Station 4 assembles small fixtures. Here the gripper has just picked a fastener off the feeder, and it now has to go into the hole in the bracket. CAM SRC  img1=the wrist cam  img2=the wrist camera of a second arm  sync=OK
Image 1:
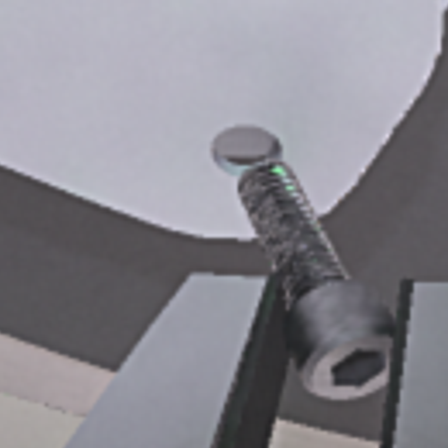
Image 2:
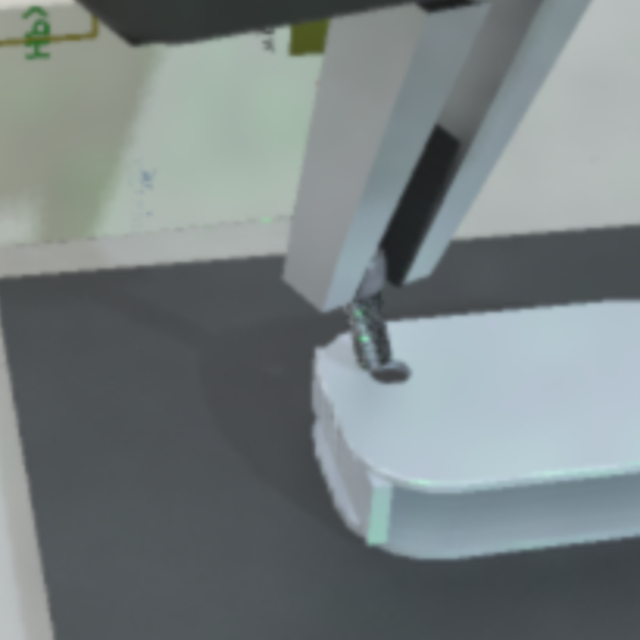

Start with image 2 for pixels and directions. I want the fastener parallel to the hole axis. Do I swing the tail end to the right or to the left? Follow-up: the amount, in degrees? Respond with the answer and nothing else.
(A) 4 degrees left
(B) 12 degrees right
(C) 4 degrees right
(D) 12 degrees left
B
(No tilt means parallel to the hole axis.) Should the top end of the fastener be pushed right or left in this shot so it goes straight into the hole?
Right.
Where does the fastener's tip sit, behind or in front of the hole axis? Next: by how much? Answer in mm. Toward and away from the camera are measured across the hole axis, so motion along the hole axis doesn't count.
Behind, 0.2 mm
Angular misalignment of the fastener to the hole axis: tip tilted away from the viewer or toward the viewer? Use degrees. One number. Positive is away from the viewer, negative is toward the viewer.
14
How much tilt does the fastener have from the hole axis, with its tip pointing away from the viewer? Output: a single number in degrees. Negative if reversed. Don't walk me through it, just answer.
14
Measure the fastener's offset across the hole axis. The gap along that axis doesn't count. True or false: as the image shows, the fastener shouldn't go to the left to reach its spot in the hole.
True
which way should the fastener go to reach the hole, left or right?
right
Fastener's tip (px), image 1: x=264, y=180
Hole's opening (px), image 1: x=246, y=152
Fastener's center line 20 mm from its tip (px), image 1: x=337, y=327
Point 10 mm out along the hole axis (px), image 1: x=244, y=224
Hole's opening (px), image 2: x=389, y=371
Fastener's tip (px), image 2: x=374, y=359
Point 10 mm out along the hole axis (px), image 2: x=395, y=320
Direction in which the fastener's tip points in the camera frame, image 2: [0.18, 0.63, 0.76]
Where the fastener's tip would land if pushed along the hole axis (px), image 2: x=373, y=369
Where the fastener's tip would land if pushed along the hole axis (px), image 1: x=265, y=167
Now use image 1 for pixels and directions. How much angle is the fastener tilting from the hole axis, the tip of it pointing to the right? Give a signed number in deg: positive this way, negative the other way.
-18
